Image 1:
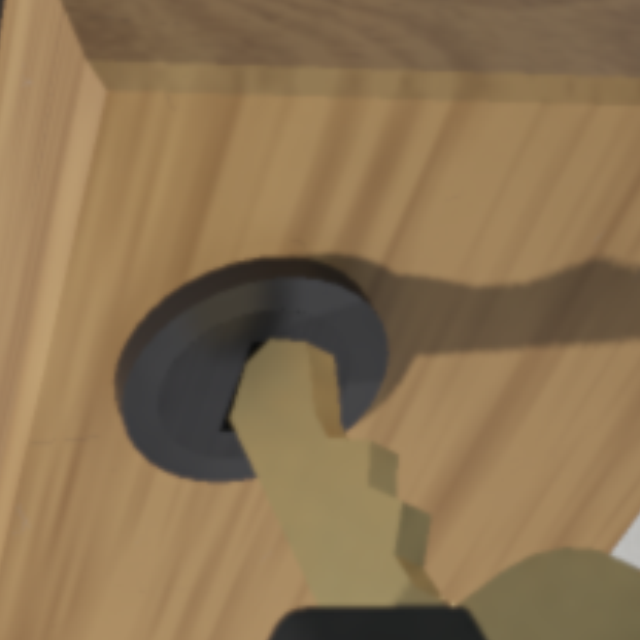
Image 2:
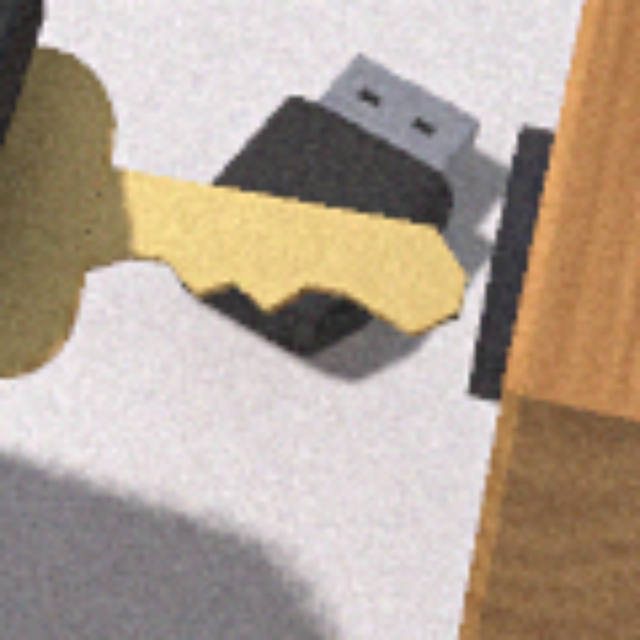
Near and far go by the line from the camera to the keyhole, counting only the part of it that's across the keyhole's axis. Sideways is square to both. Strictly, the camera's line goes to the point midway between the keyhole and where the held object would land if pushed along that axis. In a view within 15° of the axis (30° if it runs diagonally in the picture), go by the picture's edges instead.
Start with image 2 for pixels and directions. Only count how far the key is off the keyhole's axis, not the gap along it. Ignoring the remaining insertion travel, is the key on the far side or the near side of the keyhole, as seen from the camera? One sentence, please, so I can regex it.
It is on the near side.

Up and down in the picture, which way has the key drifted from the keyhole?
Down

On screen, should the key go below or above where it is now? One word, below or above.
above

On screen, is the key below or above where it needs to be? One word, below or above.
below
